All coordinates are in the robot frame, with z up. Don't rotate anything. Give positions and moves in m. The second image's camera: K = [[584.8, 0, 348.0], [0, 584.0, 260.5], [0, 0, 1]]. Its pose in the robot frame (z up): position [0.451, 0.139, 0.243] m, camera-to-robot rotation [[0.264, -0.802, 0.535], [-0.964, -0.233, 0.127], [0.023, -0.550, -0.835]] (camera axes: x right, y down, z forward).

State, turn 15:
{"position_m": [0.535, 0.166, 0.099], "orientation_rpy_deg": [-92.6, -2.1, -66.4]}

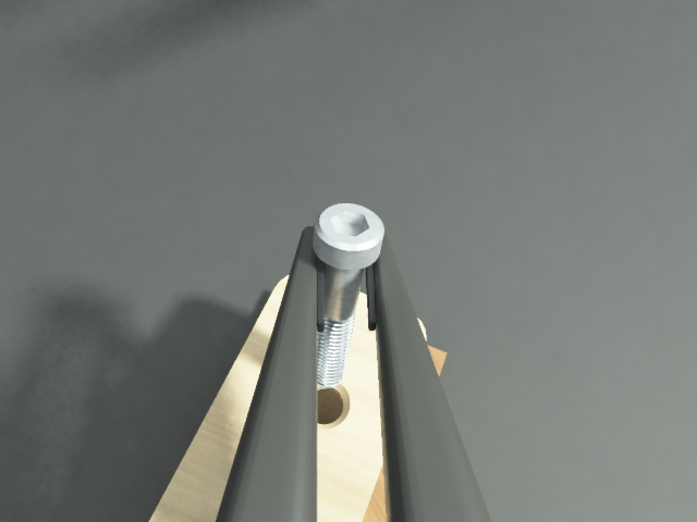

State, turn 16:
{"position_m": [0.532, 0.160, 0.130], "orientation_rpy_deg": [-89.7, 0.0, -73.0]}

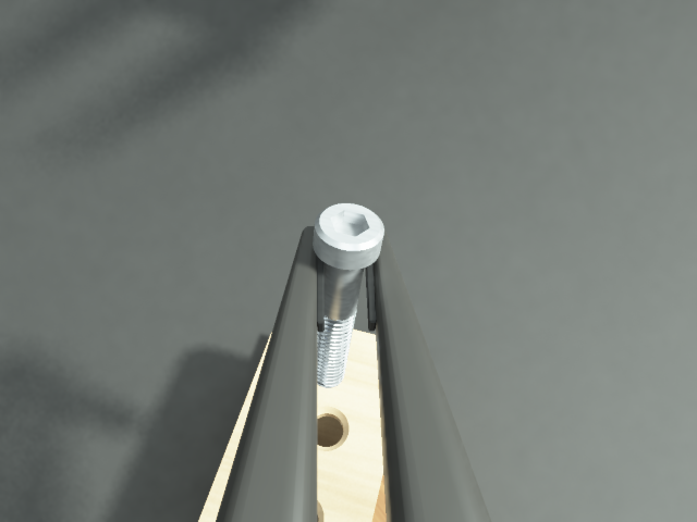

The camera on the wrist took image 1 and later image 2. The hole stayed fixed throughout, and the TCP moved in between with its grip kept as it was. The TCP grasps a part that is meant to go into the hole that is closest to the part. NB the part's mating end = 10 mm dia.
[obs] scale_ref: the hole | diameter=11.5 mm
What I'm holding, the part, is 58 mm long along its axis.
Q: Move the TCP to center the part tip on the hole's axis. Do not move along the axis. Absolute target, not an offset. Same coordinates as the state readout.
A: [0.528, 0.159, 0.130]

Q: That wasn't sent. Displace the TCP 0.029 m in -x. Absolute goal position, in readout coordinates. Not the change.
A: [0.503, 0.160, 0.130]

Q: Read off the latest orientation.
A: [-89.7, 0.0, -73.0]
